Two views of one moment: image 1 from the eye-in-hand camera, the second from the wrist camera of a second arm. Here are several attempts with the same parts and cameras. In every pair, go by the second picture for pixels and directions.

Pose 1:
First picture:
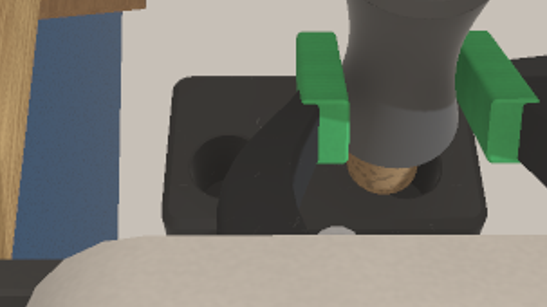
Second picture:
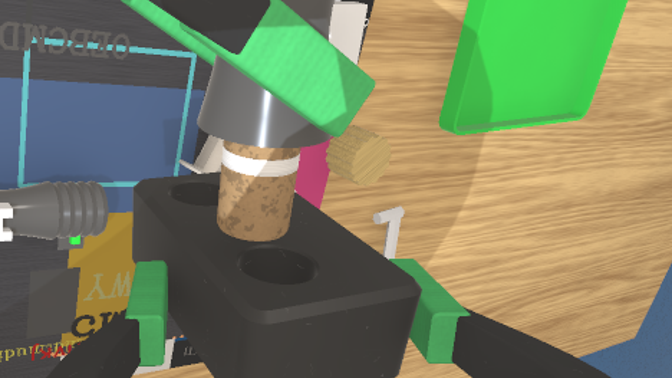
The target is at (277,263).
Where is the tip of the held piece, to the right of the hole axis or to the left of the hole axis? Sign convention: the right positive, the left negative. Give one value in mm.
-6.5
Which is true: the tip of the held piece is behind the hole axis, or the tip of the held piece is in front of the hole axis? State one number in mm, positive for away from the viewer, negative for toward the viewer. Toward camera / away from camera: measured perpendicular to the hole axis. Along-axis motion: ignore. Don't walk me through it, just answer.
+3.2
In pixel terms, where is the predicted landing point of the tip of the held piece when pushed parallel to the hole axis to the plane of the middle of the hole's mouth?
(249,253)

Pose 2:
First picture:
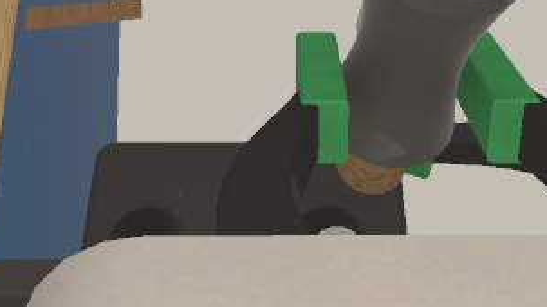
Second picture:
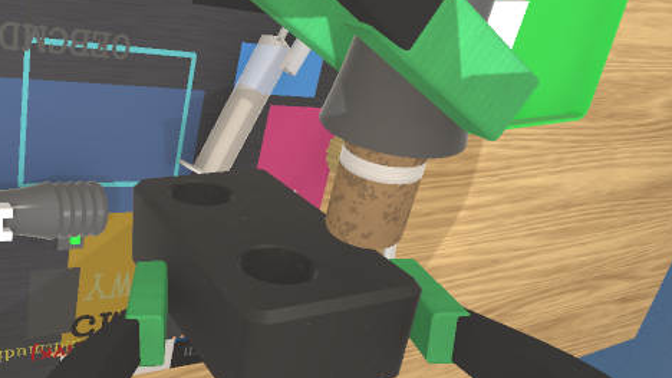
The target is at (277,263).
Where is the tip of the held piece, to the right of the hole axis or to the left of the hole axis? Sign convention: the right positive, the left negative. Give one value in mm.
+16.1
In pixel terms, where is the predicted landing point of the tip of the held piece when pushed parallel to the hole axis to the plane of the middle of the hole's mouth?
(352,274)
